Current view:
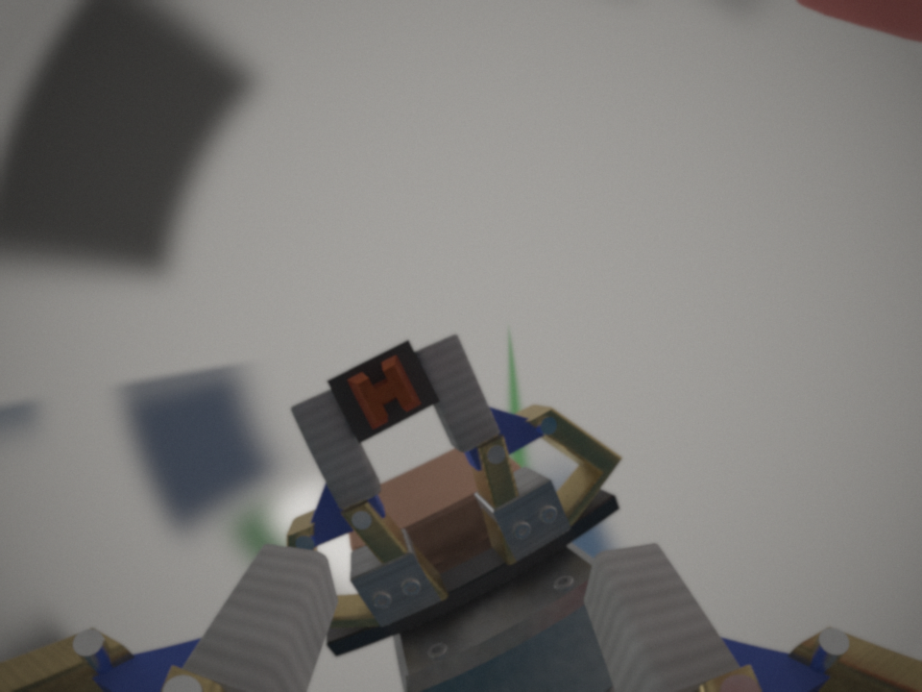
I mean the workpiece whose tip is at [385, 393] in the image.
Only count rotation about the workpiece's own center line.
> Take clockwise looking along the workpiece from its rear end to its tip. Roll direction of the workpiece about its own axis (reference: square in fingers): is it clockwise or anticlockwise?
Clockwise
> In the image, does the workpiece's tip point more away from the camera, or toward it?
Toward
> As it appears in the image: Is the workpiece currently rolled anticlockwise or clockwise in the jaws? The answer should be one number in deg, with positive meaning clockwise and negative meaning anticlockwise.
-3
